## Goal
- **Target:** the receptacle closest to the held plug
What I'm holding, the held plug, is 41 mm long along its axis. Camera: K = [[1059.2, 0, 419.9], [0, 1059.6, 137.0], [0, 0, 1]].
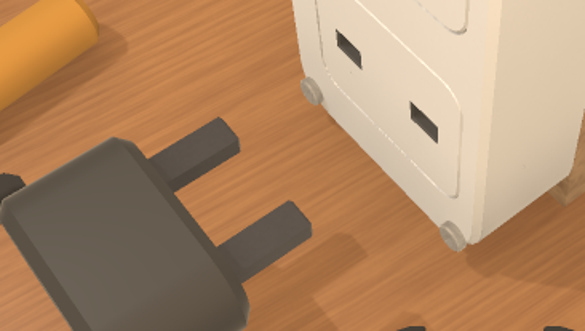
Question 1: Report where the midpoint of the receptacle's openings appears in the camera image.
(385, 85)

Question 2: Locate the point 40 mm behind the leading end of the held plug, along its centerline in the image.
(61, 303)

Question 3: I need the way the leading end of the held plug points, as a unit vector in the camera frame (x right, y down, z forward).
[0.78, -0.51, 0.36]

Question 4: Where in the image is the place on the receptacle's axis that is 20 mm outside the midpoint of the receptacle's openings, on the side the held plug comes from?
(296, 142)

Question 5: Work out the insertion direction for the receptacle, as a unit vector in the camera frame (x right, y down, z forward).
[0.77, -0.52, 0.37]

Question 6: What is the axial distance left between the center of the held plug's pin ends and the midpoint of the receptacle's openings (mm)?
27.0 mm

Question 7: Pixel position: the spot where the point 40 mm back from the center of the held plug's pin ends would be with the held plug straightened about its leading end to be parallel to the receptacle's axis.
(62, 306)

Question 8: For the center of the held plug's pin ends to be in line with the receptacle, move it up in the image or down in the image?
Up

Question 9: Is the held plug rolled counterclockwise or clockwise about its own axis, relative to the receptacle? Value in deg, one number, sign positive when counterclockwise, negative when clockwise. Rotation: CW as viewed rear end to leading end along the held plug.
-1.8

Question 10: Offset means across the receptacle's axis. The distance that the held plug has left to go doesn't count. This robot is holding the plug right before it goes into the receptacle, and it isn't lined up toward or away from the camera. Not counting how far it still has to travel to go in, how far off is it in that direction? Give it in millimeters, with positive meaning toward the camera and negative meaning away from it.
-2.4 mm

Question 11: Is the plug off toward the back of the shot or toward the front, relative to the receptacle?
Toward the back

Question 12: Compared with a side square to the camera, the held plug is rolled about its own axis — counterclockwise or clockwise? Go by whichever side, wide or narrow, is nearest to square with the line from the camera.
Counterclockwise

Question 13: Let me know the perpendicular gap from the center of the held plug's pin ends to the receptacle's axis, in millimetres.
3.0 mm
